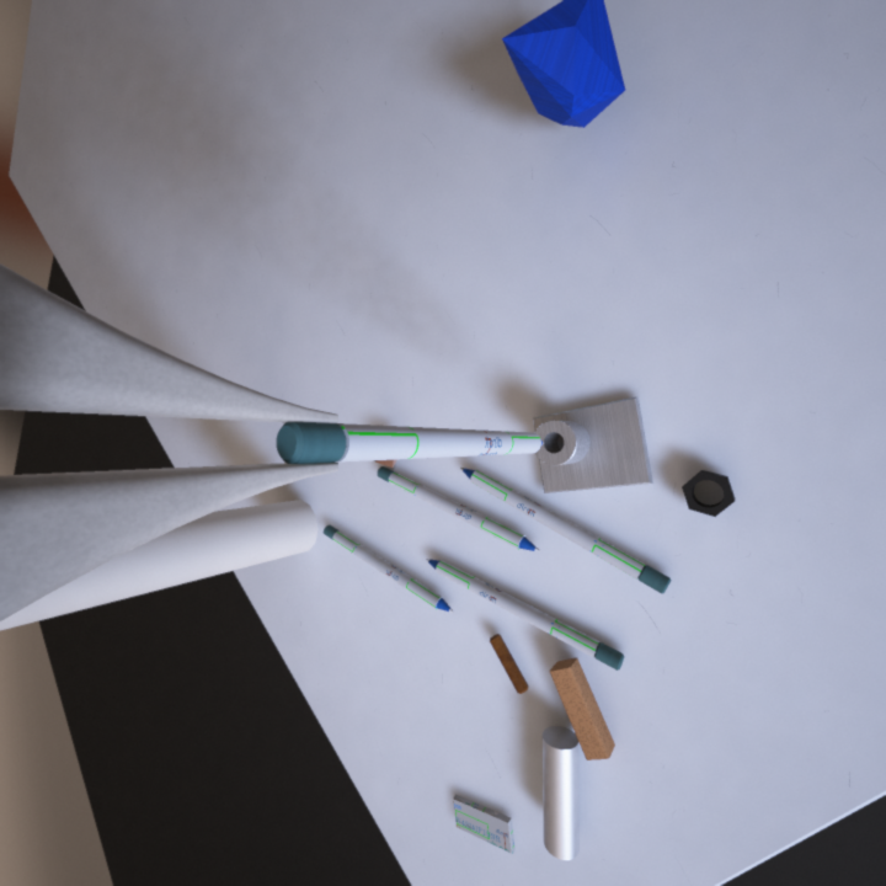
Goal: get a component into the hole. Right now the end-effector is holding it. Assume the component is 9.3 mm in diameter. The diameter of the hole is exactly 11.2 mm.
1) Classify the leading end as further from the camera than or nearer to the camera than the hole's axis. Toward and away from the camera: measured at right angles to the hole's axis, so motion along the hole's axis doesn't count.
Nearer
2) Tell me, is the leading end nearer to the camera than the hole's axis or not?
Yes
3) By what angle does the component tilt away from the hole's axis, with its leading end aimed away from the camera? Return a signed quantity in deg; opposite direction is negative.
-1
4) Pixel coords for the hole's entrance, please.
(553, 442)
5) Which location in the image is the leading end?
(542, 442)
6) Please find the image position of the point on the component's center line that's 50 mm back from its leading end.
(489, 442)
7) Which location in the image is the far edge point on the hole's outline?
(543, 443)
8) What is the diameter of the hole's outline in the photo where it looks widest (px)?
21 px
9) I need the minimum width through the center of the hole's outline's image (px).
20 px
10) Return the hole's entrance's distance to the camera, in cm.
23.4 cm
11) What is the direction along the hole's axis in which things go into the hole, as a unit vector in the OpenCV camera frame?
[0.58, -0.01, 0.82]
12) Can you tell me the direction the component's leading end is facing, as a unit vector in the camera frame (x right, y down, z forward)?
[0.59, 0.00, 0.81]
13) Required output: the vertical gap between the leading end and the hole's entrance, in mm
26 mm
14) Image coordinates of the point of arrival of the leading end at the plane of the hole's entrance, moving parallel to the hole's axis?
(562, 442)
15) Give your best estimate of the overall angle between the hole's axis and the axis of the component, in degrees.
1°
